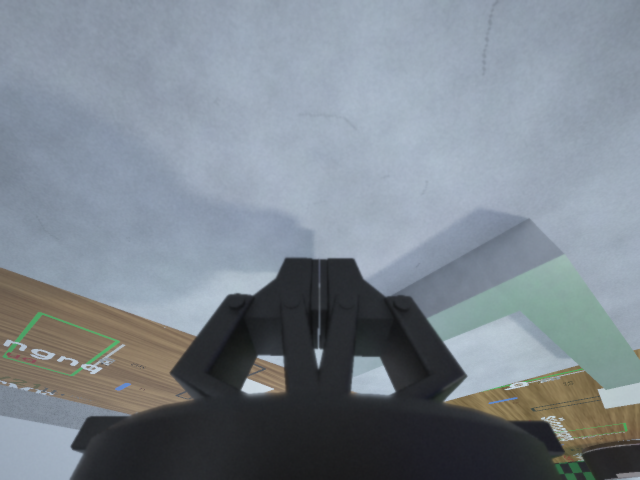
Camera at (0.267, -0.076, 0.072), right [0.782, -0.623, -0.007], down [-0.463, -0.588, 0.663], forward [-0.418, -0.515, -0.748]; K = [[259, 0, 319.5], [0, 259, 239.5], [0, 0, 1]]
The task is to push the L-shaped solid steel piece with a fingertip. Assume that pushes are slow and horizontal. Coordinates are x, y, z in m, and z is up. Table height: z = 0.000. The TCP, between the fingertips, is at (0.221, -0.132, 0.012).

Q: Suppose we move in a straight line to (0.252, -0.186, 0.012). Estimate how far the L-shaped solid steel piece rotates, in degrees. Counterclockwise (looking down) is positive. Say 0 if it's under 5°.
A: 0

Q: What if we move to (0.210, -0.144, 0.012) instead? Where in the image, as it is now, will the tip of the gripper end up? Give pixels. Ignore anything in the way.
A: (315, 305)

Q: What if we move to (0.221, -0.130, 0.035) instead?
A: (313, 338)

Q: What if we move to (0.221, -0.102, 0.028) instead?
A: (244, 268)
